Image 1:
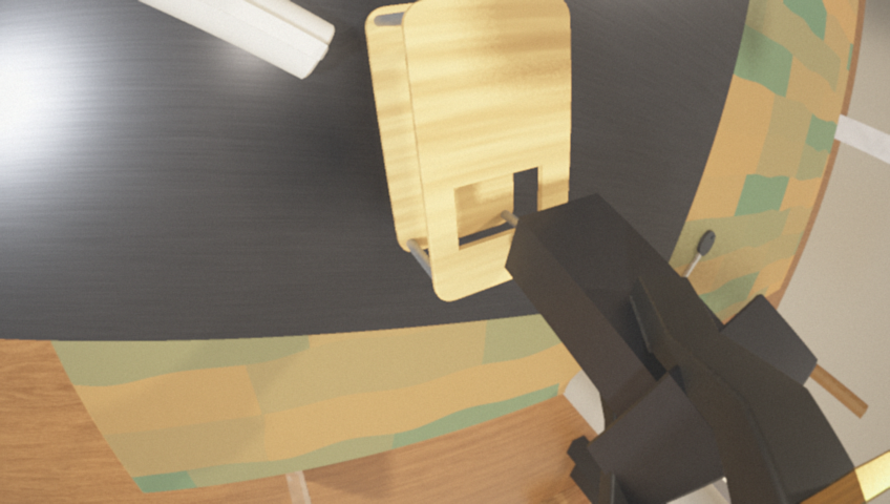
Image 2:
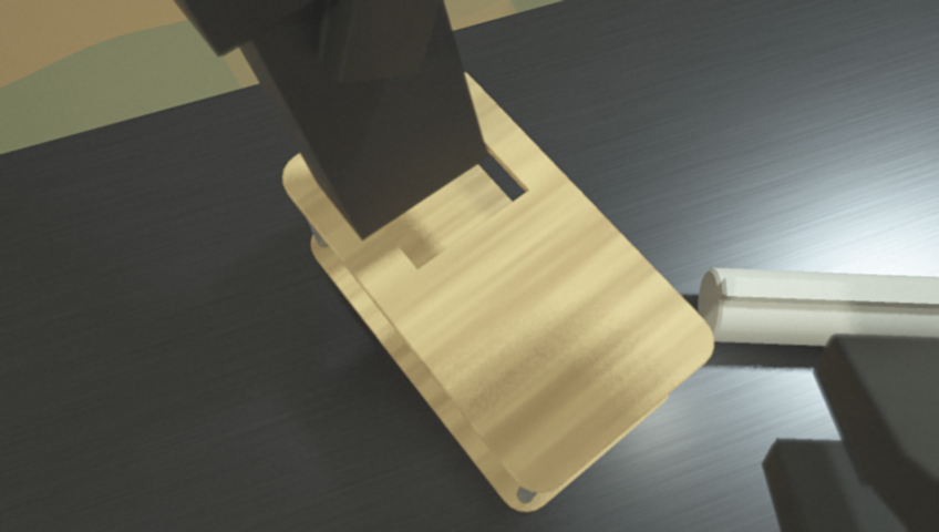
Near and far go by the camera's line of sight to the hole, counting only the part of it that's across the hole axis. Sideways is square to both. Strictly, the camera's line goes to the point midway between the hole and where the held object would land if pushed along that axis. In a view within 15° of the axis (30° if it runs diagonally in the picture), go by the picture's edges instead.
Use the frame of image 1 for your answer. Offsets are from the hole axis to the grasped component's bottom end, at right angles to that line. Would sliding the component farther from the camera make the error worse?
Yes
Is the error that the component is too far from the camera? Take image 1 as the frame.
Yes
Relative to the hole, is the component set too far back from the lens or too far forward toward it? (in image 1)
Too far back from the lens, 10.3 mm.
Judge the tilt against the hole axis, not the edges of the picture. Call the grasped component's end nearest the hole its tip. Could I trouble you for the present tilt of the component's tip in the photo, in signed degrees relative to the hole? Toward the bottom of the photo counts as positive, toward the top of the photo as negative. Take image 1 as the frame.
-10°
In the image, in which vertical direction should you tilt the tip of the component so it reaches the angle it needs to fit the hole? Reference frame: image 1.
Down
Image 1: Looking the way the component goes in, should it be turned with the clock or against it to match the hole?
Against it
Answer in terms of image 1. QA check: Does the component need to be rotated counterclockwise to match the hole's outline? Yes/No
Yes
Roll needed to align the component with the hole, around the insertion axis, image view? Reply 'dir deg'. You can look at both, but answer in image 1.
ccw 3
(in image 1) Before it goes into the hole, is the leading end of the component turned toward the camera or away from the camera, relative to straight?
toward
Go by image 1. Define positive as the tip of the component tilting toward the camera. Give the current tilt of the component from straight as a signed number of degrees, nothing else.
14
